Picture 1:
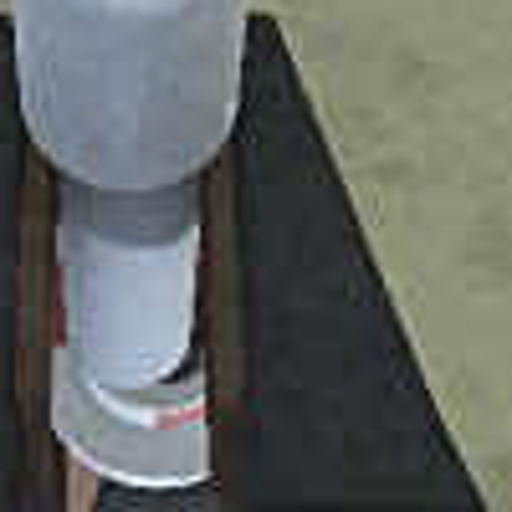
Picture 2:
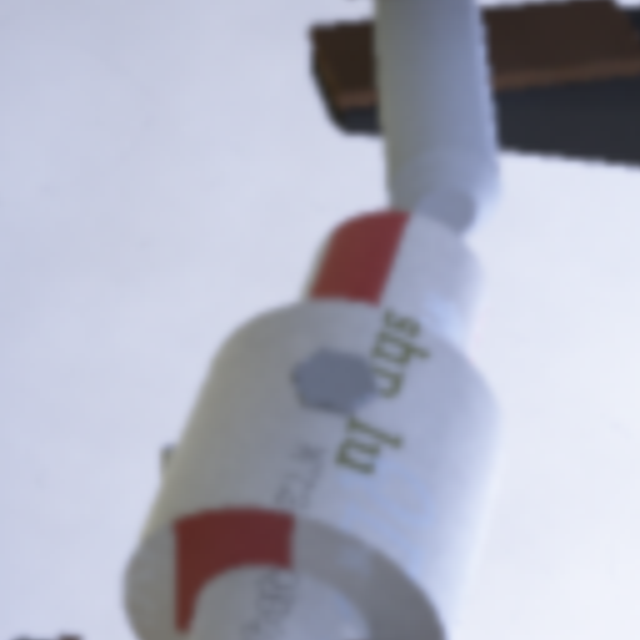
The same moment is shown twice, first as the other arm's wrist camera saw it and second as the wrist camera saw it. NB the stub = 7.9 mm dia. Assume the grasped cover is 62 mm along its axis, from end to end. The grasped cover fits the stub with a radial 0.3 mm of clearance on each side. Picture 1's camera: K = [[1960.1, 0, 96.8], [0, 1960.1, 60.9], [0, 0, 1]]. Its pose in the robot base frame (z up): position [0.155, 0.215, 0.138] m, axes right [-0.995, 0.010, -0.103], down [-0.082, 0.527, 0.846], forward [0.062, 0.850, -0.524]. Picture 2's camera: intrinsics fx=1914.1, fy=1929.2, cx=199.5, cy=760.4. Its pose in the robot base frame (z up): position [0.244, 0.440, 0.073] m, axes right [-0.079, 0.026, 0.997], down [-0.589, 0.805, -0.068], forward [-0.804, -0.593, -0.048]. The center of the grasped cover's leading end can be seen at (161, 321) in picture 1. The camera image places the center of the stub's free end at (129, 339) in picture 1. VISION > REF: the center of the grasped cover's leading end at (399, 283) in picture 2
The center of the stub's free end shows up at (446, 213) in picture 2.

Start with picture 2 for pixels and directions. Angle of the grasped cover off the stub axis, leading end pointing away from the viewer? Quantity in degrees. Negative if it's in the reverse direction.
+3
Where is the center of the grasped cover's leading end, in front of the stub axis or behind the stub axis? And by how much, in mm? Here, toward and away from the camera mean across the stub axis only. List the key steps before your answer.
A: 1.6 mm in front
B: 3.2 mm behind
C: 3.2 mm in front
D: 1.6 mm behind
Picture 2: leading end at (399, 283), stub at (446, 213)
Picture 1: leading end at (161, 321), stub at (129, 339)
Let g be the gap along the axis, d the offset away from picture 2's camera, and s the offset to the right in picture 2
s ≈ -3.5 mm
In picture 2 it looks 4.1 mm out along the axis: 0.62 g + 0.78 d + 0.02 s = 4.1
In picture 1 it looks 2.2 mm across the axis (right is positive): 0.98 d - 0.18 s = 2.2
Solving: g = 4.7 mm, d = 1.6 mm
Answer: D
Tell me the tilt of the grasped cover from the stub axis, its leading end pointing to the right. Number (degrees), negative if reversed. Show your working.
Leading end at (399, 283)
30 mm back along its center line: (290, 608)
If it were straight, that would be at (425, 623)
The difference has a component of 133.3 px to the left
At about 16.99 px/mm, that's 133.3 / 16.99 = 7.8 mm
Its rear end leans asin(7.8 / 30) = 15° that way, so its leading end points to the right
Answer: +15
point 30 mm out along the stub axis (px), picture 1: (128, 482)
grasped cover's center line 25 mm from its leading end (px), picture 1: (157, 358)
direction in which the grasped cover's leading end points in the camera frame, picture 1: [-0.02, -0.25, -0.97]
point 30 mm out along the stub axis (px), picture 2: (479, 539)
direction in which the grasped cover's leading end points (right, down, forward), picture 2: [0.28, -0.78, 0.57]
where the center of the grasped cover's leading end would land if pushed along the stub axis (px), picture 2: (396, 238)
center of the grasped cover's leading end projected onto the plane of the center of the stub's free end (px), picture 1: (162, 294)
